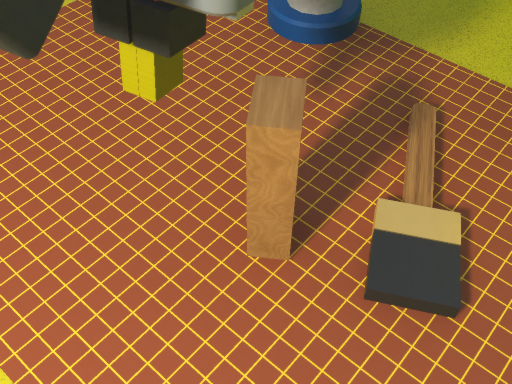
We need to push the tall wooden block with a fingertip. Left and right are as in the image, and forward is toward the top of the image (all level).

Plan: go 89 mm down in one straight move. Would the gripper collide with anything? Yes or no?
Yes
